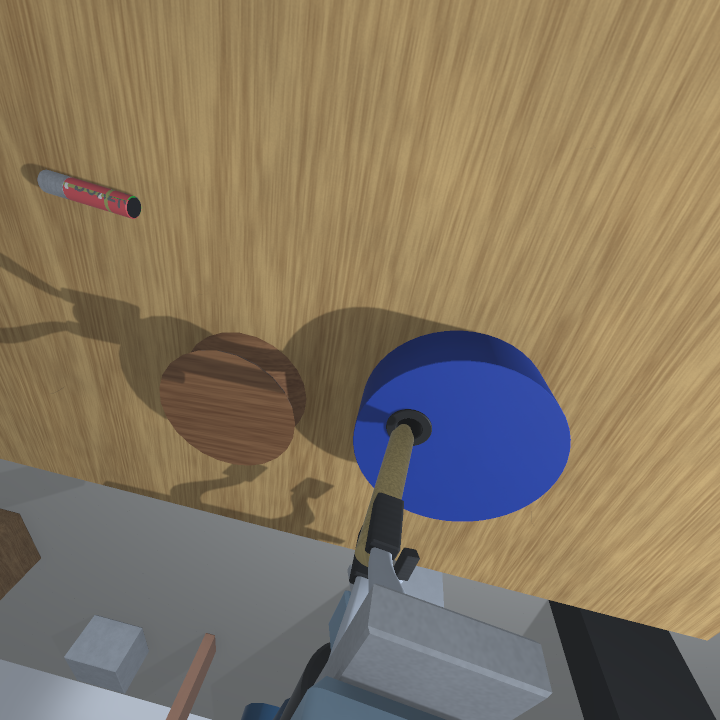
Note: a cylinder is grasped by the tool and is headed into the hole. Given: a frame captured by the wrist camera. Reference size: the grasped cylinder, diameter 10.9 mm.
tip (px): (404, 429)
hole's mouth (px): (408, 429)
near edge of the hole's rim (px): (409, 418)
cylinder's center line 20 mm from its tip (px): (397, 457)
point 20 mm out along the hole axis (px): (407, 458)
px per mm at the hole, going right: 2.1
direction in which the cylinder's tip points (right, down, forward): [0.27, -0.43, 0.86]
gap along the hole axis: 4.3 mm
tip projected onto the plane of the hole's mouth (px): (404, 423)
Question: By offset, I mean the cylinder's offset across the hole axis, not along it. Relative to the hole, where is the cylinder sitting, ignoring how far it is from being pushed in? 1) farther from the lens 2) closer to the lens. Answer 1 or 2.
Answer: 2
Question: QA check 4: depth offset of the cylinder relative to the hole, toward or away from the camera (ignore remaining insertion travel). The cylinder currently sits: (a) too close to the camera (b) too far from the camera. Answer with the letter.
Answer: a
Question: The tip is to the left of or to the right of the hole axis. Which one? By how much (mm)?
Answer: 2.1 mm left
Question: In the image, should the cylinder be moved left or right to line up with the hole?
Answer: Right
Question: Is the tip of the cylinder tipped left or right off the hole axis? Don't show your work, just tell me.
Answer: right
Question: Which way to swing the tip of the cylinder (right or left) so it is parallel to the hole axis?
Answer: left
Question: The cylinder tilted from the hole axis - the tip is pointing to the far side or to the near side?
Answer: far side
